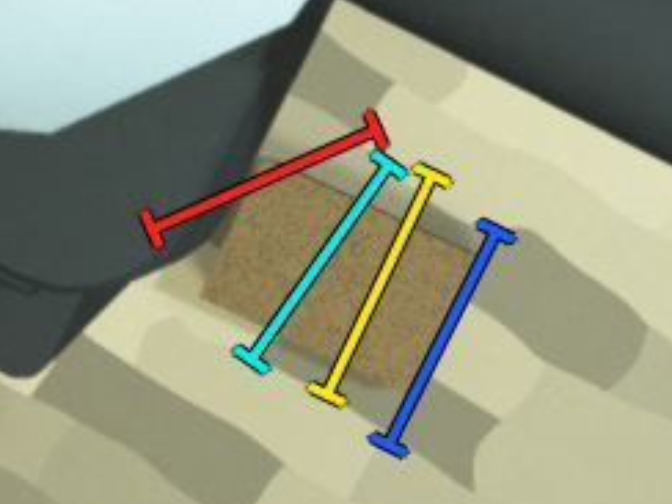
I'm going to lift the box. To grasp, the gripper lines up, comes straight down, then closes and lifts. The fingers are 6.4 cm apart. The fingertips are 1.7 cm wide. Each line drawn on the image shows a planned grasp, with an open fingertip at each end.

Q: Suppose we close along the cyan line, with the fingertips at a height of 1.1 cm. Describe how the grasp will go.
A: It's held firmly, and lifts cleanly.
